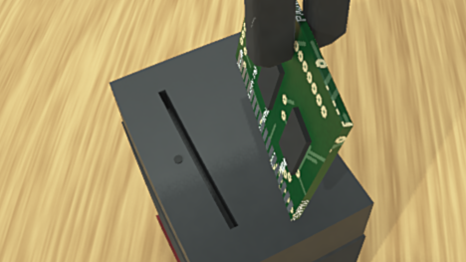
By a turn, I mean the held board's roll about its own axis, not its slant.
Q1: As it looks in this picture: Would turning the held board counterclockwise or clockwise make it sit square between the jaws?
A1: Counterclockwise
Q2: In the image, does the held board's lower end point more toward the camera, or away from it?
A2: Away
